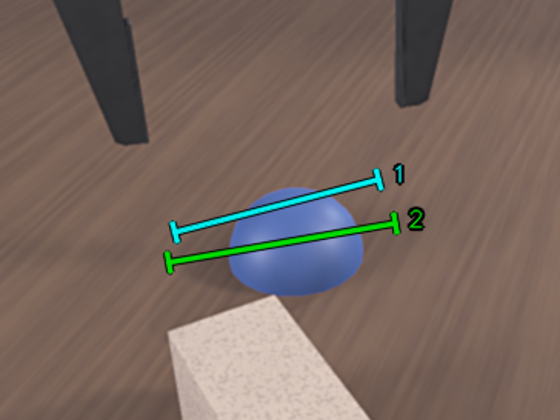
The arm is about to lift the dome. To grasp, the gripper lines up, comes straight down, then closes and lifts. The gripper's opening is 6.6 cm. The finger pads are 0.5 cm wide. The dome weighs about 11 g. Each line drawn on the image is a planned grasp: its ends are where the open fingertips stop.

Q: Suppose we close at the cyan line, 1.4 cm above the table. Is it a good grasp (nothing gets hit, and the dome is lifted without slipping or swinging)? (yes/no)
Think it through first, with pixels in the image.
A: Open fingertips: [174, 232] and [378, 179]
Way in: clear.
The fingers overlap it by 0.6 cm from their tips.
They meet a corner or a slope.
That's too steep for friction to hold.
Answer: no
